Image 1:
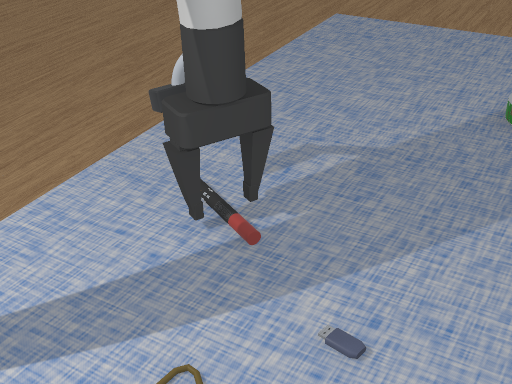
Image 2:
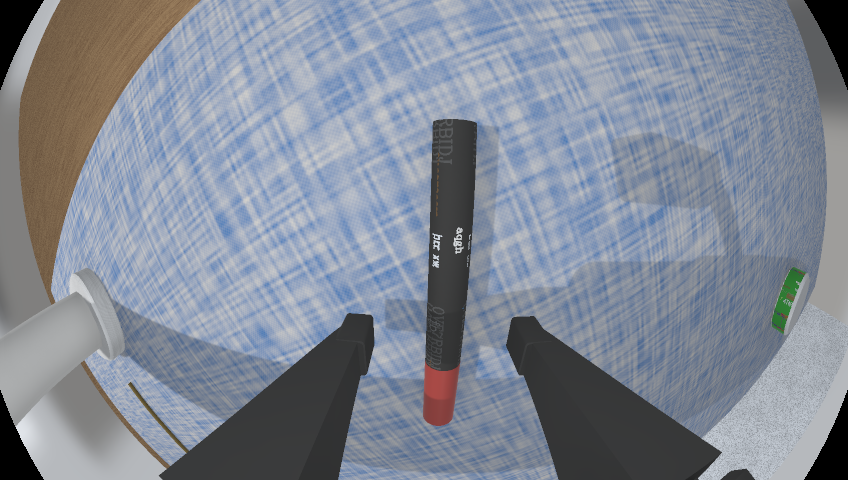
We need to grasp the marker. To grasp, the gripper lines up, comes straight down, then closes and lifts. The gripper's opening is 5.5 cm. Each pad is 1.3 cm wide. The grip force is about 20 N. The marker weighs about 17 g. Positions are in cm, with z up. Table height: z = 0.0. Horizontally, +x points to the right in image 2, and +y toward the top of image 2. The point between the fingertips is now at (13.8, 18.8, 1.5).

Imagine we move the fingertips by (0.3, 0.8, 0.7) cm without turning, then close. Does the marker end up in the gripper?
No.

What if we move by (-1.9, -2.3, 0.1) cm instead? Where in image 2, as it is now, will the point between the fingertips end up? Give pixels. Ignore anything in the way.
(397, 375)
